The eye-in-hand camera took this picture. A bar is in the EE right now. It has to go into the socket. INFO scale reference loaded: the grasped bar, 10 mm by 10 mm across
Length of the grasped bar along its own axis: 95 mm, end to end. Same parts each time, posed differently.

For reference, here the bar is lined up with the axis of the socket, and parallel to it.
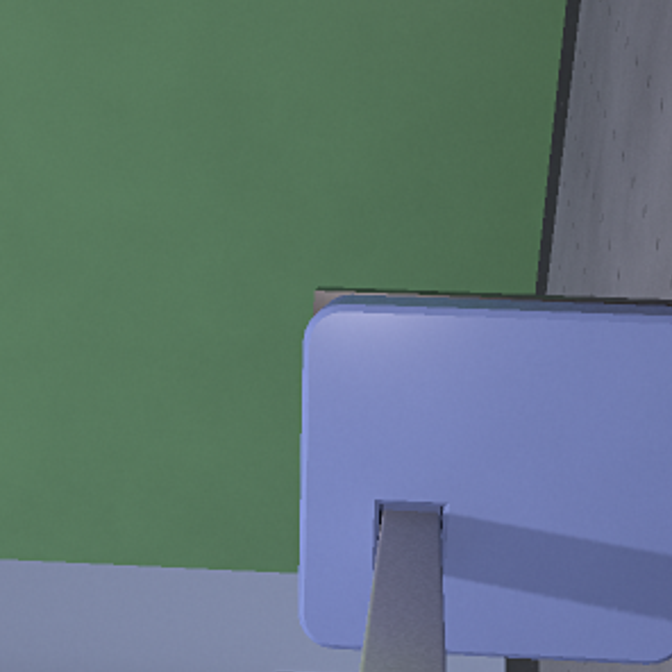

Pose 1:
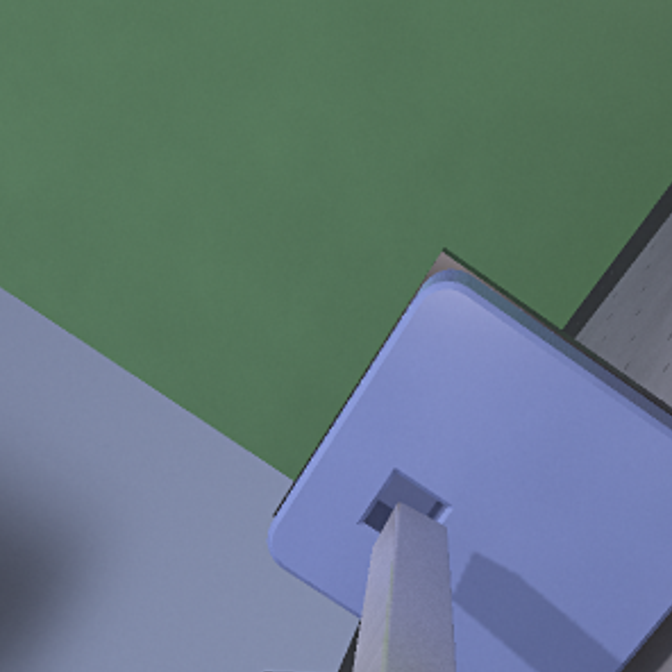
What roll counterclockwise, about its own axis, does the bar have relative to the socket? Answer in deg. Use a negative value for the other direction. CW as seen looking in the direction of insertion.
5.0

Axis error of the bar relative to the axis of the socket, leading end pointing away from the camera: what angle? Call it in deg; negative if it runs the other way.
2.7
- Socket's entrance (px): x=404, y=515

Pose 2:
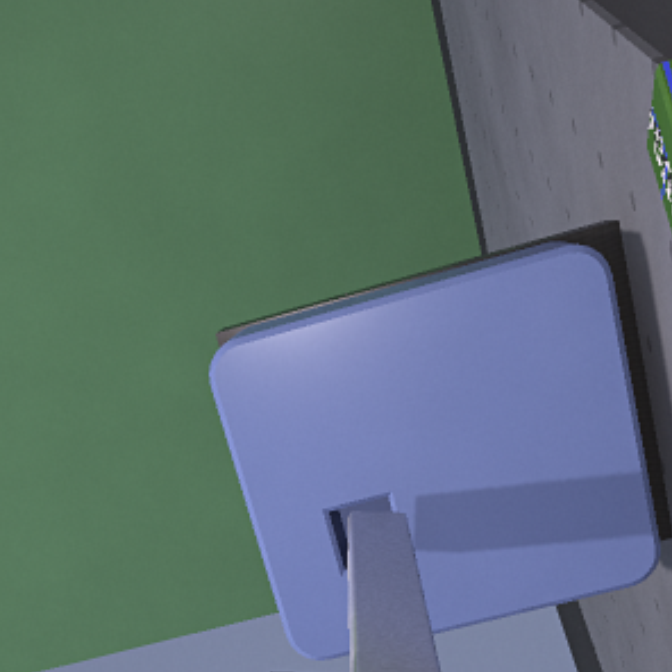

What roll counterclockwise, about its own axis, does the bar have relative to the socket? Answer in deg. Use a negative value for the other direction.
-16.8

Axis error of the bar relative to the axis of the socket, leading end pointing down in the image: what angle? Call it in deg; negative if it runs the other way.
0.1
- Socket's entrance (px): x=366, y=534

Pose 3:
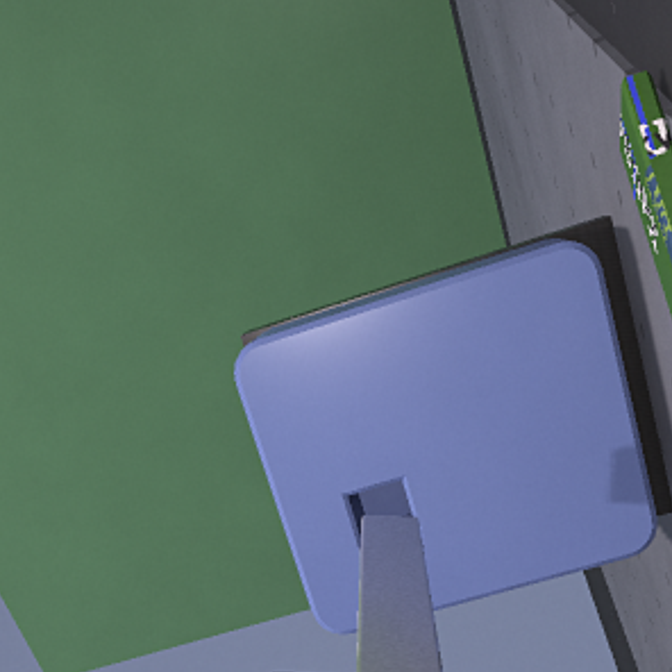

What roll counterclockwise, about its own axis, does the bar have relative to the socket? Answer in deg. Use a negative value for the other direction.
-19.0

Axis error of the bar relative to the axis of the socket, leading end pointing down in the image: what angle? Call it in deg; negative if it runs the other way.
0.7
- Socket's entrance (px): x=382, y=516
